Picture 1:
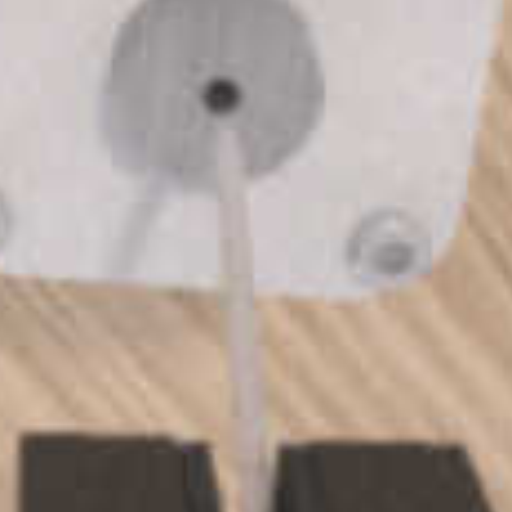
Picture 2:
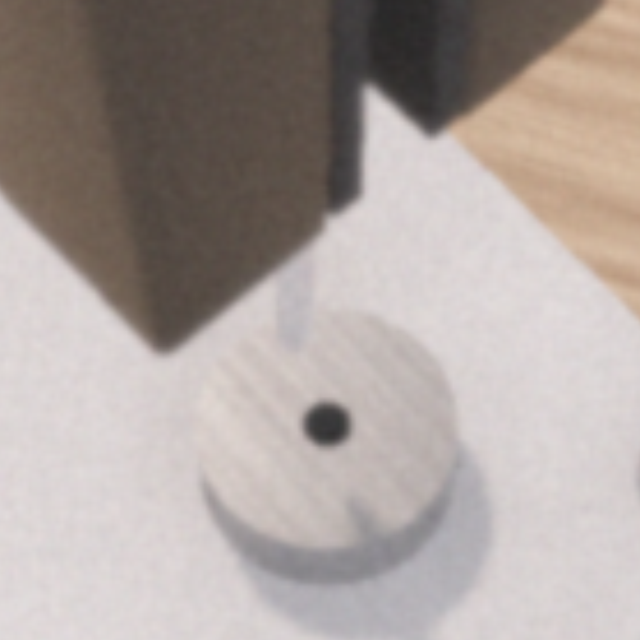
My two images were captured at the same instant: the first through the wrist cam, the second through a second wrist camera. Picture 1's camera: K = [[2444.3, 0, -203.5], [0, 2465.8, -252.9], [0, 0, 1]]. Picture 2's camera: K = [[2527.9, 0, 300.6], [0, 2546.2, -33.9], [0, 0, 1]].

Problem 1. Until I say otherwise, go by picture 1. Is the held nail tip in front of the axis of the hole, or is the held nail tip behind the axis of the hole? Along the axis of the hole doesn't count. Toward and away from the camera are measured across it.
in front
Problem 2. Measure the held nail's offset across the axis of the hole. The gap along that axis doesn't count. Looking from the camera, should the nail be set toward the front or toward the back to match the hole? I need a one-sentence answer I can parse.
It should be set toward the back.
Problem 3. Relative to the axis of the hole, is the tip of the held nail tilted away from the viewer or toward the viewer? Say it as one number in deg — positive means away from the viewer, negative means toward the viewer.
-5
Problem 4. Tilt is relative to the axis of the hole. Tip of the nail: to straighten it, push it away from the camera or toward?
Away
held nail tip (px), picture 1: [225, 125]
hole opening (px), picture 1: [221, 96]
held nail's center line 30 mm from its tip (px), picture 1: [248, 408]
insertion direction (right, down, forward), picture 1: [0.03, -0.36, 0.93]
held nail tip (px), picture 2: [294, 352]
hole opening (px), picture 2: [327, 424]
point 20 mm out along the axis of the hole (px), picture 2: [323, 255]
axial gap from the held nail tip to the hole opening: 7.7 mm
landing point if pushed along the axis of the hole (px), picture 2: [296, 413]
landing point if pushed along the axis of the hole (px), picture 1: [211, 75]
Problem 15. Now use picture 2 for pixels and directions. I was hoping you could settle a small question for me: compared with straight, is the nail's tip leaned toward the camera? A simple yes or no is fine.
No
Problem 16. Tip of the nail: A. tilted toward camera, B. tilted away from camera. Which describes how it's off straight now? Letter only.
B
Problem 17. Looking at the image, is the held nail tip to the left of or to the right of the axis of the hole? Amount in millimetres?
left, 1.9 mm
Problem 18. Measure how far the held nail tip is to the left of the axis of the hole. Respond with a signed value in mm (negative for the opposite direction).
1.9
